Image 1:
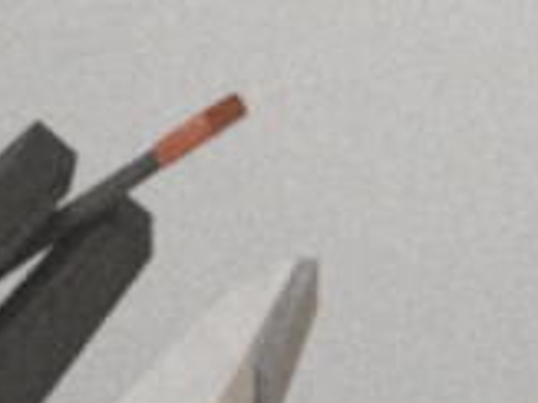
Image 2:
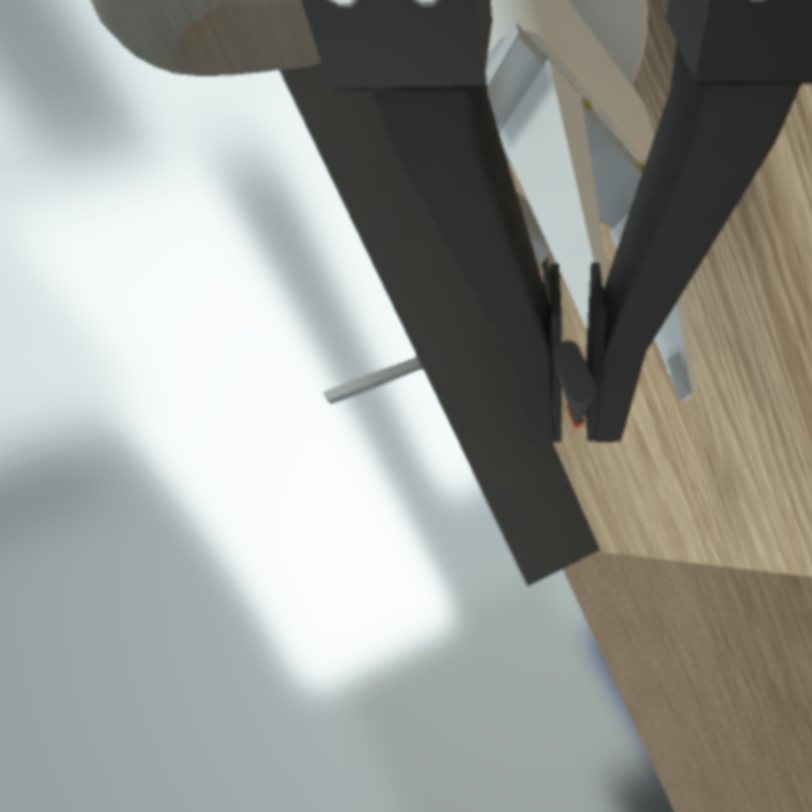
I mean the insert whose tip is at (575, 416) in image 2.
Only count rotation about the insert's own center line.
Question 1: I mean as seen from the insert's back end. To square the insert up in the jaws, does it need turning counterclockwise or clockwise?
Clockwise
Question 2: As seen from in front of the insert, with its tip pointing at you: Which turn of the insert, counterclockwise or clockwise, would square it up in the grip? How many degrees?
Counterclockwise, 23 deg
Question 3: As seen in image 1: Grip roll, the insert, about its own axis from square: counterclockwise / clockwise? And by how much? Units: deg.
Clockwise, 23 deg
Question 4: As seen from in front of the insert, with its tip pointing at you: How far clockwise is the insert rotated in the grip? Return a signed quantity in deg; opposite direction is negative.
+23
